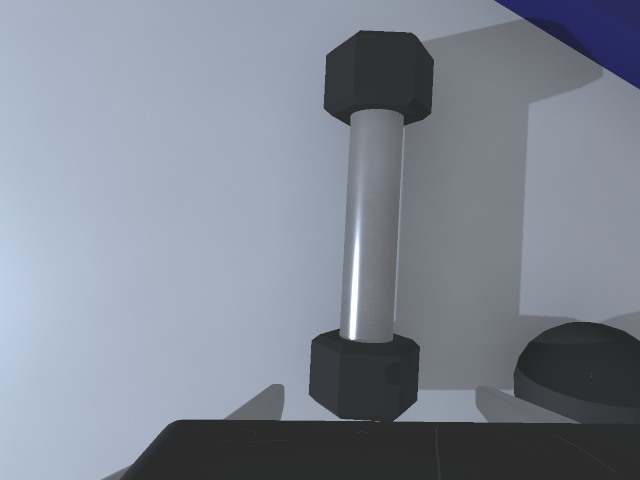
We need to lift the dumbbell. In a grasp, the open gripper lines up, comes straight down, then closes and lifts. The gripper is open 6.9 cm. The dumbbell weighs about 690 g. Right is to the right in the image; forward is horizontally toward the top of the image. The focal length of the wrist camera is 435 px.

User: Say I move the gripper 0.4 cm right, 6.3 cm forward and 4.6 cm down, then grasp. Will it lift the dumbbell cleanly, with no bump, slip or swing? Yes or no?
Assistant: Yes

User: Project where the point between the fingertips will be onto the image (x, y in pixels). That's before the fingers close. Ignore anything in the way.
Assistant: (376, 227)

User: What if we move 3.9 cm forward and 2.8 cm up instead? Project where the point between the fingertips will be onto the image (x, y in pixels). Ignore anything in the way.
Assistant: (391, 298)

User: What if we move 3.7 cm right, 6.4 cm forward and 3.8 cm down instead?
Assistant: (451, 224)

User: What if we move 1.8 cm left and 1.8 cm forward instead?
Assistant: (330, 345)

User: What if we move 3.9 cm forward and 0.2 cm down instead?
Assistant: (378, 286)

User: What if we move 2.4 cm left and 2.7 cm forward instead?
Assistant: (314, 320)
